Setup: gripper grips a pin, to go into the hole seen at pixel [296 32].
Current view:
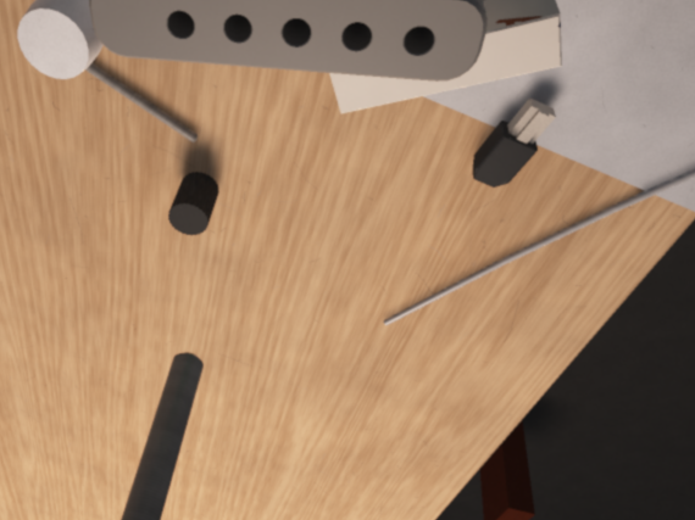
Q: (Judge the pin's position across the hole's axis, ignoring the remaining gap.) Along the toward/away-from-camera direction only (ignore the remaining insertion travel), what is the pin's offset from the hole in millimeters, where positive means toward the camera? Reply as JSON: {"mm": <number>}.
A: {"mm": -23}
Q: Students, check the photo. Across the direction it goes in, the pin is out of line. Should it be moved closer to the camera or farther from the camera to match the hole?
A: Closer
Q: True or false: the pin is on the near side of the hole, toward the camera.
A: False
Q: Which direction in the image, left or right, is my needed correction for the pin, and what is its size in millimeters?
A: Right, 2 mm
